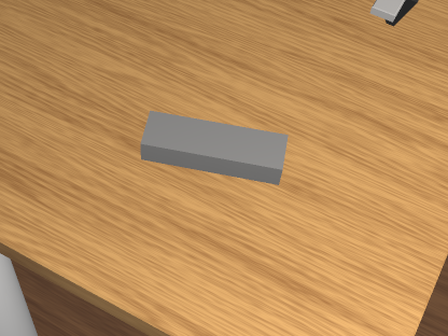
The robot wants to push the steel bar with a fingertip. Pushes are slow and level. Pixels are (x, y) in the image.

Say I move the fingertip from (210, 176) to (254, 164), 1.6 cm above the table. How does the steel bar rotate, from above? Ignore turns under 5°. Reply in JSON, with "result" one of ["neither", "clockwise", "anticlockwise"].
{"result": "anticlockwise"}
